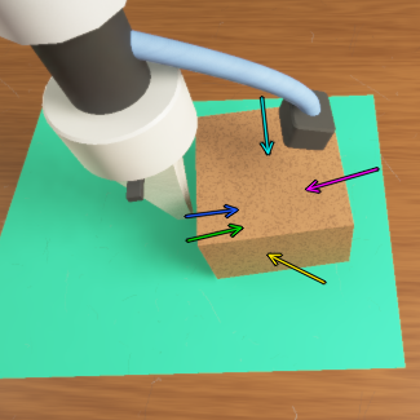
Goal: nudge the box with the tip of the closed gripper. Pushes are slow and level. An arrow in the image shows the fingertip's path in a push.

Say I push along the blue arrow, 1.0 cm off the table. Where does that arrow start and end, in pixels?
From (186, 216) to (236, 209)

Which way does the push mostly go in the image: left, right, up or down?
right

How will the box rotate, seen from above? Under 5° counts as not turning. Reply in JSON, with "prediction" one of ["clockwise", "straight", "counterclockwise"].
{"prediction": "straight"}
